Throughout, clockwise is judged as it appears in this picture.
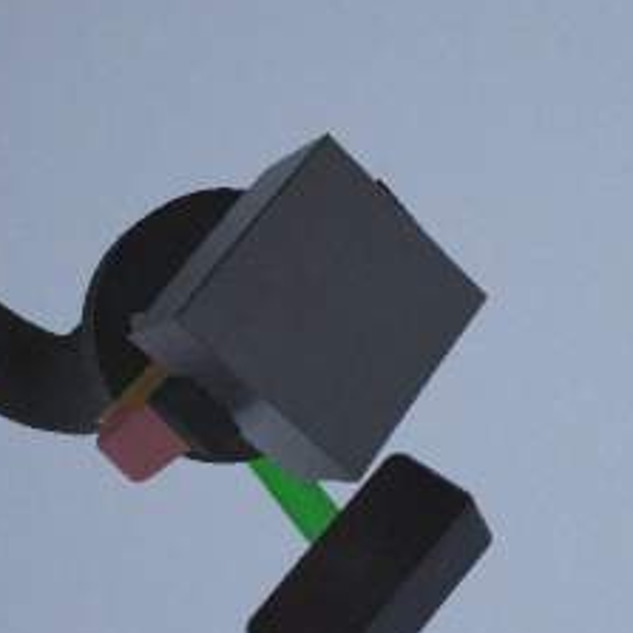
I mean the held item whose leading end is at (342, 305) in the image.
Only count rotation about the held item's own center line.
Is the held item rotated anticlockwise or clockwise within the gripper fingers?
Anticlockwise
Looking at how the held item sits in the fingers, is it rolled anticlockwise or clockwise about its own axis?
Anticlockwise
